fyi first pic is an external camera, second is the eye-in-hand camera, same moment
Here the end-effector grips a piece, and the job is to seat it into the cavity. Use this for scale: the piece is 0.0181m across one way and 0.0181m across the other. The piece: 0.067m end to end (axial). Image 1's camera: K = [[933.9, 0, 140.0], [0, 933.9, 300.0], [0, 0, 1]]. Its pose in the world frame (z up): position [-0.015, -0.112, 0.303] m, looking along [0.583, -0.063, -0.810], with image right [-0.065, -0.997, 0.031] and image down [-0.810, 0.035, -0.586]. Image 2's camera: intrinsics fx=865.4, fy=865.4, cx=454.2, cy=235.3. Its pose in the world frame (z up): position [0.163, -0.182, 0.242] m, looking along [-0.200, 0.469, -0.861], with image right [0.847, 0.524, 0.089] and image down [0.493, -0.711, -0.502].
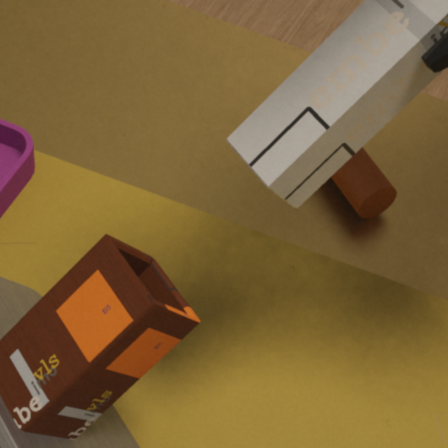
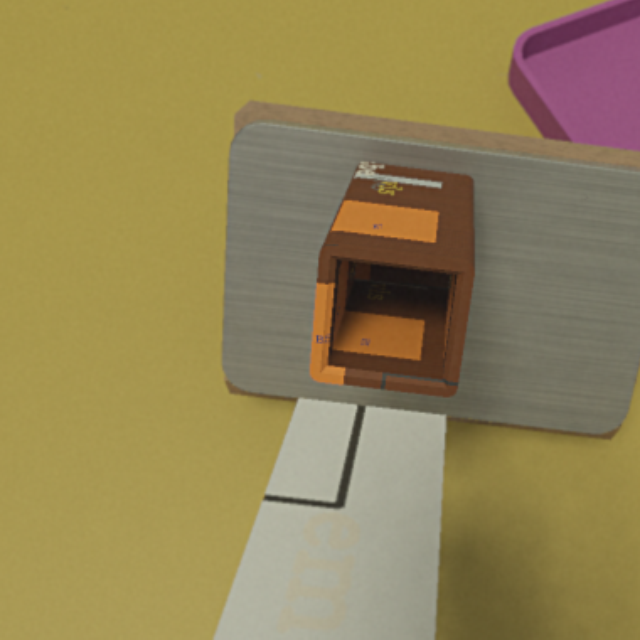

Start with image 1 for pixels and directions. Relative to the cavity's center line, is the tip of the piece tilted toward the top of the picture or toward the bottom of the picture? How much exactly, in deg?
0°
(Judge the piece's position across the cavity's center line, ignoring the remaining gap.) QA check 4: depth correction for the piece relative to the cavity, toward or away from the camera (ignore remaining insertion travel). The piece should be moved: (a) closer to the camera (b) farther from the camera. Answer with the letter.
a
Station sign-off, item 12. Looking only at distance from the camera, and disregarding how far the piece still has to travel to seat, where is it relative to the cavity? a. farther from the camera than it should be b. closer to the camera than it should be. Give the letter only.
a
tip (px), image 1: (261, 175)
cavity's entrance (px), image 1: (153, 278)
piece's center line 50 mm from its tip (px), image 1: (414, 26)
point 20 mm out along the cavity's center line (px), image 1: (208, 225)
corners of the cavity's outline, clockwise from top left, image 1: (114, 242), (153, 261), (192, 314), (153, 297)
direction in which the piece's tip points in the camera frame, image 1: [-0.69, 0.67, 0.26]
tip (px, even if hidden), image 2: (366, 466)
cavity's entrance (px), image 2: (390, 323)
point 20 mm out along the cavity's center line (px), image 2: (378, 385)
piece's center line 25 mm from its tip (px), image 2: (337, 616)
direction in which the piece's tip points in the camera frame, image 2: [0.02, -0.35, 0.94]
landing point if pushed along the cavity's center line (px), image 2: (392, 328)
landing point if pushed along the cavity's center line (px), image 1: (154, 278)
